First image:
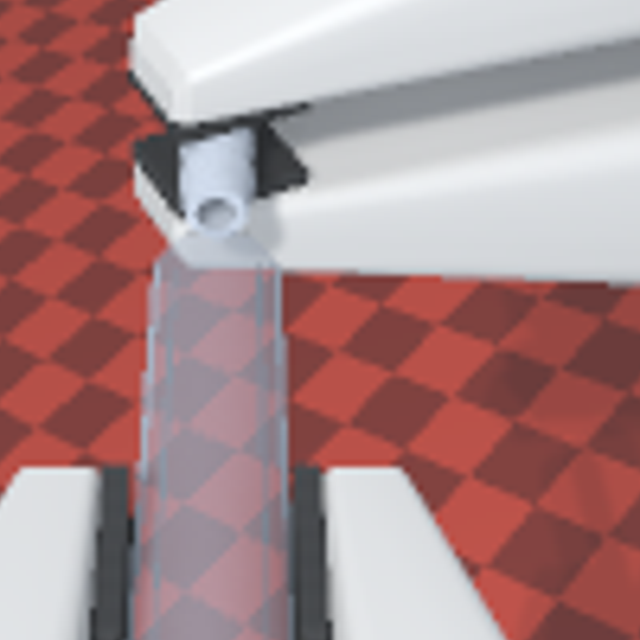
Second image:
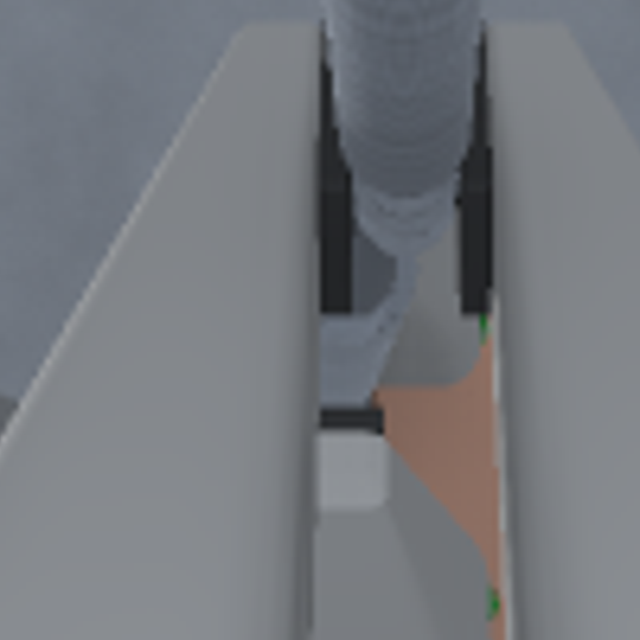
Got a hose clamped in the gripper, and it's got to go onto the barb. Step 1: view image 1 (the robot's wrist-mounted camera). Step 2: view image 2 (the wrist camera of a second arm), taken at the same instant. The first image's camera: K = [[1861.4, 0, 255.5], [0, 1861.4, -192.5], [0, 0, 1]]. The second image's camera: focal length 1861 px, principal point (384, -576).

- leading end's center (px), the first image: (216, 282)
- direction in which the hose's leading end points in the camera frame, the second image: [0.08, -0.59, -0.80]
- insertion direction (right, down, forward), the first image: [-0.01, -0.43, 0.90]
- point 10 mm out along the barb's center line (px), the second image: (405, 244)
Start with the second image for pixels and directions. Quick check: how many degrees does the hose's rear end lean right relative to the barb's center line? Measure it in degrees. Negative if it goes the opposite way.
-5
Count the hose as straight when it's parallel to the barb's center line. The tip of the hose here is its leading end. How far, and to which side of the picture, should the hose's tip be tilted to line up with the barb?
5° to the left
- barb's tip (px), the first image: (216, 214)
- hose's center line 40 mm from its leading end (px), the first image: (211, 588)
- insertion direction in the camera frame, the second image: [-0.01, -0.60, -0.80]
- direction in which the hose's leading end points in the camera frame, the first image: [-0.01, -0.35, 0.94]
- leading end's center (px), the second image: (349, 265)
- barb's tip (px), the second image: (405, 215)
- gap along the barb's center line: 17.0 mm
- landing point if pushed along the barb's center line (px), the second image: (344, 216)
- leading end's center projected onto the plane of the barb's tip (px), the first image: (217, 175)
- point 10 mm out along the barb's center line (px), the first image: (215, 276)
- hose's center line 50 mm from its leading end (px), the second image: (320, 368)
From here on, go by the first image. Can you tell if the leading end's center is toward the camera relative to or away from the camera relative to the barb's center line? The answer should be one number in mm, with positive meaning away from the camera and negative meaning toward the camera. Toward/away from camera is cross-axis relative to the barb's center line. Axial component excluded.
-5.1
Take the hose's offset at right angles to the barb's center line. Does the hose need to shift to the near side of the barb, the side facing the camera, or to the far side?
far
